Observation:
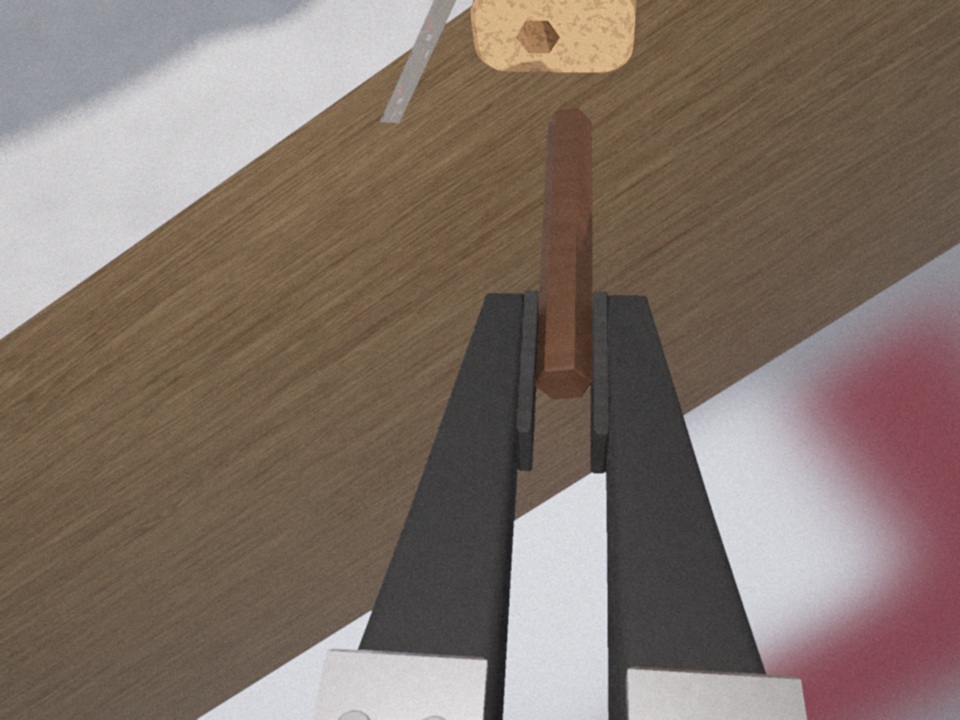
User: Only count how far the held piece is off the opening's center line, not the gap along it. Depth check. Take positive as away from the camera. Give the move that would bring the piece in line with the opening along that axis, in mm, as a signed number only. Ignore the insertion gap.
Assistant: -2
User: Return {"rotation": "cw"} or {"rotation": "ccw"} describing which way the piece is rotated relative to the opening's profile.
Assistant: {"rotation": "ccw"}
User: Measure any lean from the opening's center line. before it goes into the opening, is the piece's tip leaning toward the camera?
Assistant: no
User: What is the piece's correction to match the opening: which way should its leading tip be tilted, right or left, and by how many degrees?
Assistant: Right, 3 degrees
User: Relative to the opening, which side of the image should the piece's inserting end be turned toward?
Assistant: Right
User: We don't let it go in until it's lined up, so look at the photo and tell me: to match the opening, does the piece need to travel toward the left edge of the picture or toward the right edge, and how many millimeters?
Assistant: Toward the left edge, 9 mm
